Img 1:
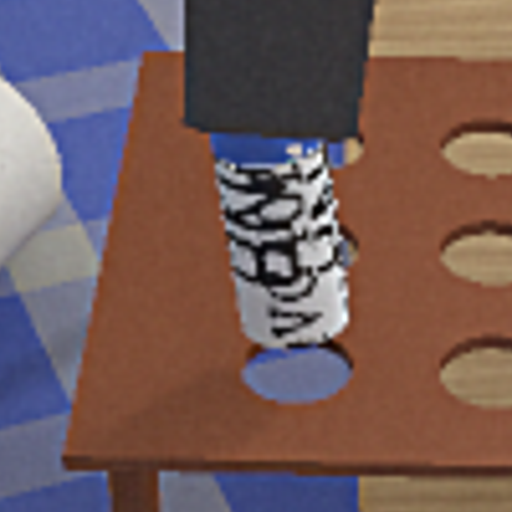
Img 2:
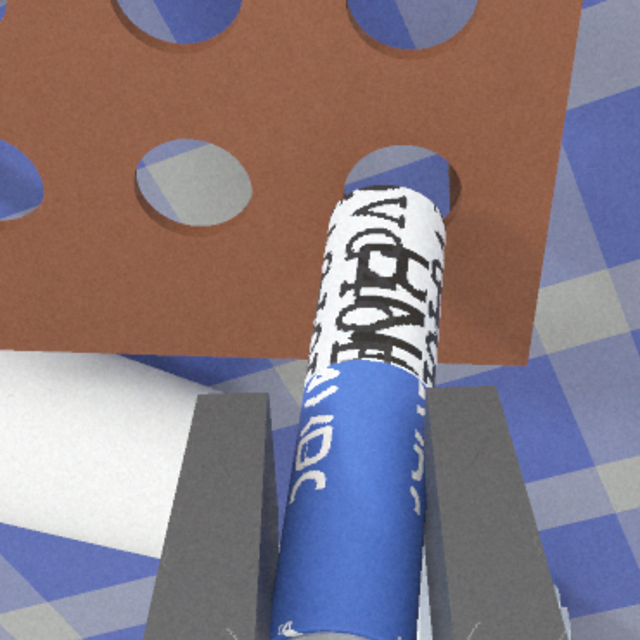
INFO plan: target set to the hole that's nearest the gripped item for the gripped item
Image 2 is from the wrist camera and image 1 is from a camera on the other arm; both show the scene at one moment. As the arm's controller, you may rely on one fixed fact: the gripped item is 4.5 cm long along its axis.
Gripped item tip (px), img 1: (296, 320)
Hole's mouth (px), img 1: (296, 366)
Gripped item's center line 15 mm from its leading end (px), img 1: (275, 188)
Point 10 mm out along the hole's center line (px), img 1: (294, 285)
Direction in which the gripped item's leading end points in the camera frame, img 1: [0.09, 0.78, 0.62]
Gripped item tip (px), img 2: (387, 225)
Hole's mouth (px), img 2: (402, 195)
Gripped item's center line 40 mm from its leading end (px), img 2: (343, 617)
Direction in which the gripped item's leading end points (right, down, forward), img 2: [0.10, -0.78, 0.62]
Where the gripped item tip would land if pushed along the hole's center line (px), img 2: (388, 195)
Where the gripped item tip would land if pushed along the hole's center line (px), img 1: (297, 357)

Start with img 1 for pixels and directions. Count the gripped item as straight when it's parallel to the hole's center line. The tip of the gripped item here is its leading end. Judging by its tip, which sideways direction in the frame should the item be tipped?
Left

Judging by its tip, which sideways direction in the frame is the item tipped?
Right

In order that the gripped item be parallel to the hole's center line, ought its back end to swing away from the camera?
No

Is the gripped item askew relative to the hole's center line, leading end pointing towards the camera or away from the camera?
Towards

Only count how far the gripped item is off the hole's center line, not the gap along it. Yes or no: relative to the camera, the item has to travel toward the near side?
Yes

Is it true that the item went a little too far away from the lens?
Yes
